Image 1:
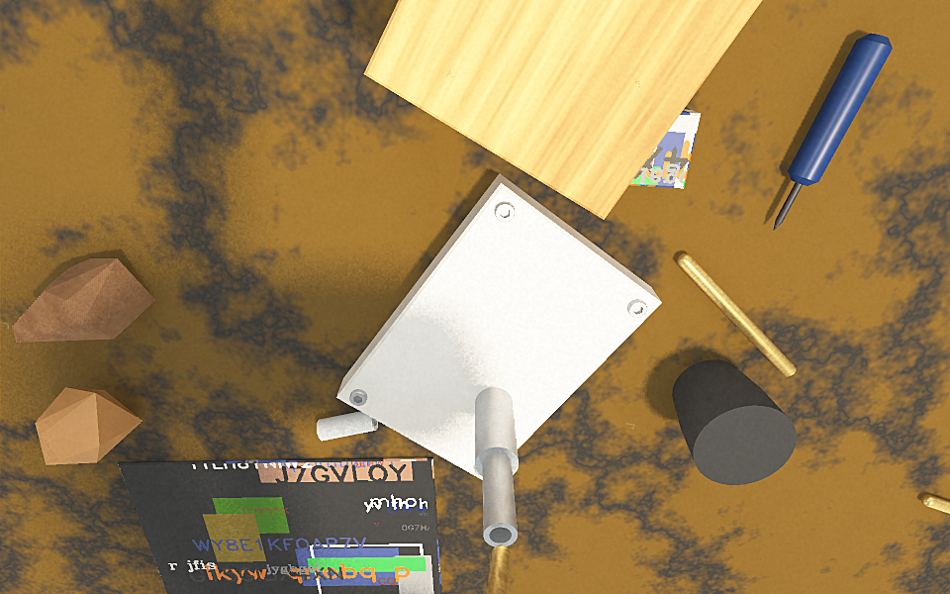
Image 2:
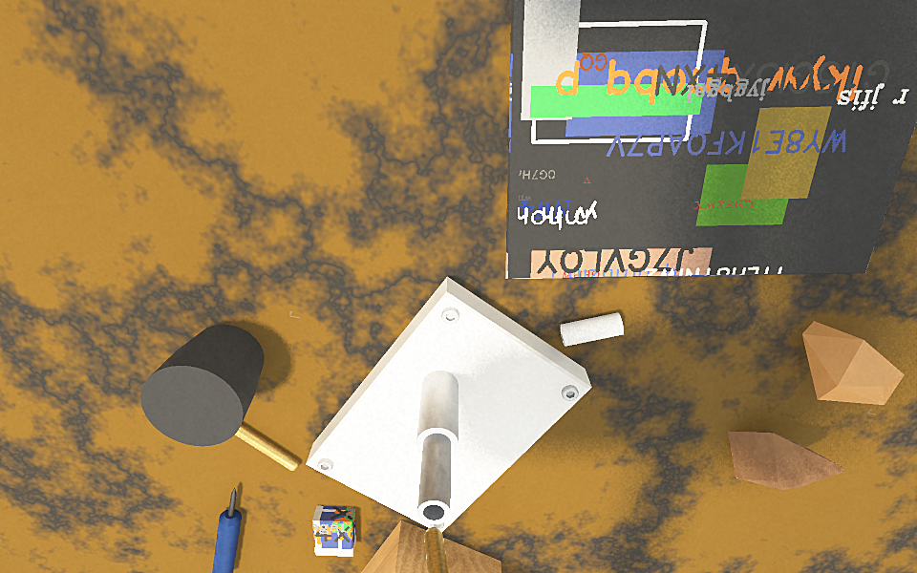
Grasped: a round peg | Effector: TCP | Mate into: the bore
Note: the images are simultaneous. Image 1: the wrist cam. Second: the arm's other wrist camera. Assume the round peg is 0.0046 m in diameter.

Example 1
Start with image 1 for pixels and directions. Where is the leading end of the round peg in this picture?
(502, 547)

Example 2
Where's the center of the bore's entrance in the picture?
(500, 535)

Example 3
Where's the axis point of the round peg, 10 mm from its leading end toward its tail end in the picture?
(496, 585)

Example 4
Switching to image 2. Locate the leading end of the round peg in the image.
(432, 529)

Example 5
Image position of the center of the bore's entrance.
(433, 512)

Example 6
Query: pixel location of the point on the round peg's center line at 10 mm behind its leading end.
(437, 566)

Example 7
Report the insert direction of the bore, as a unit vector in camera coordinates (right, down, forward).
[0.00, -0.43, 0.90]

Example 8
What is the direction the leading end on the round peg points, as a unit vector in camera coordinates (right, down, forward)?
[-0.16, -0.42, 0.89]

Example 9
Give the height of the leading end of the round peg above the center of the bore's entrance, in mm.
4.4

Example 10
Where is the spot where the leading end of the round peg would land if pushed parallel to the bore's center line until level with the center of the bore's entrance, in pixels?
(433, 515)

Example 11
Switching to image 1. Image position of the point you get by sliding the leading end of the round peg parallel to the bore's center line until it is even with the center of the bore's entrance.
(501, 532)

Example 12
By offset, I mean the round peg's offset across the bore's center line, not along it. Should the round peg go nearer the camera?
No

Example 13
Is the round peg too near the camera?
Yes
